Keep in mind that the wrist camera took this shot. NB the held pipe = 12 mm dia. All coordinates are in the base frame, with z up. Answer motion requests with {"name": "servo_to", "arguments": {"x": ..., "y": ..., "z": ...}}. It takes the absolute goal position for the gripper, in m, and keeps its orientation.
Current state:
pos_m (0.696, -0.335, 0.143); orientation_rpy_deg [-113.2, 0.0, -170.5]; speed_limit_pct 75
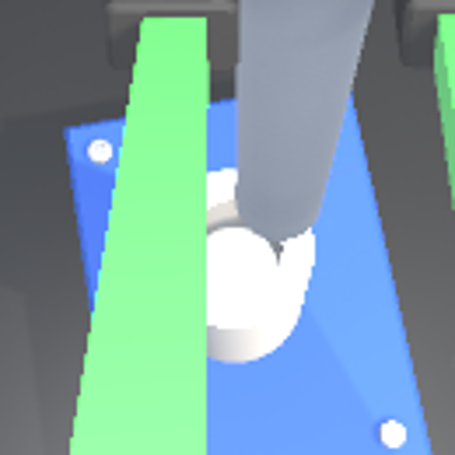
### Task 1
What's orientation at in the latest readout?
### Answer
[-113.2, 0.0, -170.5]

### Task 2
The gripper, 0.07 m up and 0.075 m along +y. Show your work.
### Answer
Now at (0.696, -0.335, 0.143)
Move by (0.000, 0.075, 0.070)
x: 0.696 + 0.000 = 0.696
y: -0.335 + 0.075 = -0.260
z: 0.143 + 0.070 = 0.213
Answer: {"name": "servo_to", "arguments": {"x": 0.696, "y": -0.260, "z": 0.213}}
